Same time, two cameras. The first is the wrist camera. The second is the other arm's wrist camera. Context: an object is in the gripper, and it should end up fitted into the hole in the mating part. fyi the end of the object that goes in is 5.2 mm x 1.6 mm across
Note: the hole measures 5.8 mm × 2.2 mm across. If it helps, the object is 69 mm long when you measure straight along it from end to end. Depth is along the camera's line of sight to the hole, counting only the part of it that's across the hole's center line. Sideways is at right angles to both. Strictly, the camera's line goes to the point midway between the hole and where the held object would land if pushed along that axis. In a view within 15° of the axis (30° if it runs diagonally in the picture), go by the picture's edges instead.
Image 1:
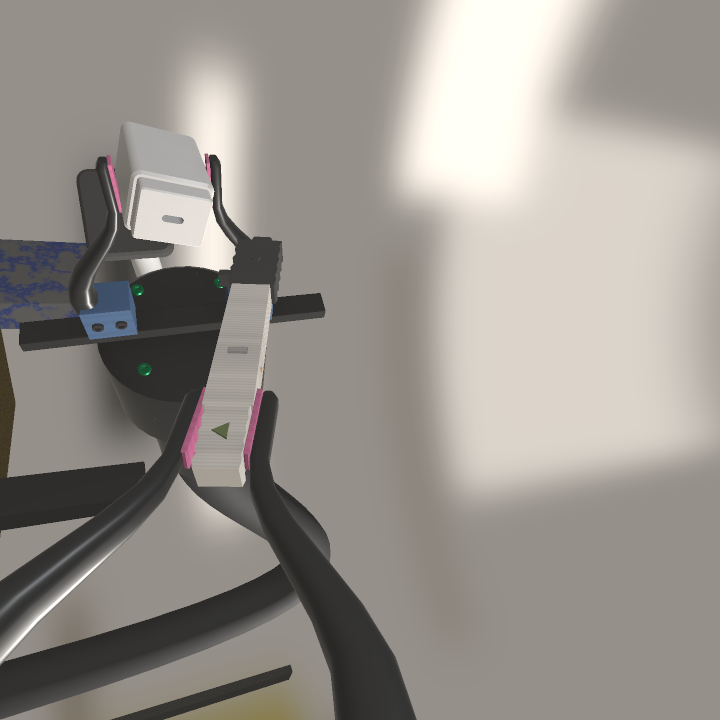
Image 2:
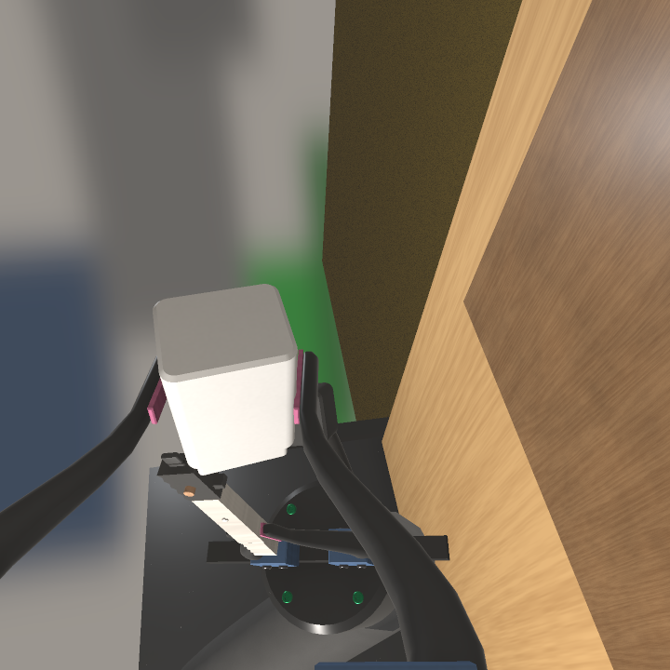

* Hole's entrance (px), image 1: [172, 219]
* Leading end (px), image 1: [262, 239]
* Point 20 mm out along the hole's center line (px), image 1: [184, 262]
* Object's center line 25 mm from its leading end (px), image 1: [250, 304]
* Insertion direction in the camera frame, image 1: [-0.36, -0.71, 0.61]
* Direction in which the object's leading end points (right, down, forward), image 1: [-0.01, -0.74, 0.67]
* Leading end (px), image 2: [169, 455]
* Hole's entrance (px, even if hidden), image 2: [238, 435]
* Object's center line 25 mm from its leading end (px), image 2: [212, 495]
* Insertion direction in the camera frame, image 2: [0.08, -0.65, -0.75]
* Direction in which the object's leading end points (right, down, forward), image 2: [-0.28, -0.65, -0.71]
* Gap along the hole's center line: 21 mm
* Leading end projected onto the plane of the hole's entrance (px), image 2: [153, 413]
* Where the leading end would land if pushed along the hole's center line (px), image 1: [244, 198]
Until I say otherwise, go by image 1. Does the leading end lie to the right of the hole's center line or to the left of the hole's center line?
Right
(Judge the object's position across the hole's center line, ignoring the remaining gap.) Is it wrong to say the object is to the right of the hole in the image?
No
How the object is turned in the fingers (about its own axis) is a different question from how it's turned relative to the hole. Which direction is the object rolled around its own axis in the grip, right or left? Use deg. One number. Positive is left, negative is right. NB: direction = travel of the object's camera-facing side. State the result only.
0
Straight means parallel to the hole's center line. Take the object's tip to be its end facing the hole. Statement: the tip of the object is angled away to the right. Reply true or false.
true
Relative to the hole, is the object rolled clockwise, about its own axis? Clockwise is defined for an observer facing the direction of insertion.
No
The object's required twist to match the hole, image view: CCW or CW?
CW
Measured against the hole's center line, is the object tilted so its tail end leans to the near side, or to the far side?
Near side
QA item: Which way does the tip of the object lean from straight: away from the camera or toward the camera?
The tip leans 3° away from the camera.
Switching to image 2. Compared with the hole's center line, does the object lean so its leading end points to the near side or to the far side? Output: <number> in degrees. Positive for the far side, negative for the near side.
10
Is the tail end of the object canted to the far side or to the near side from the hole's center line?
Near side
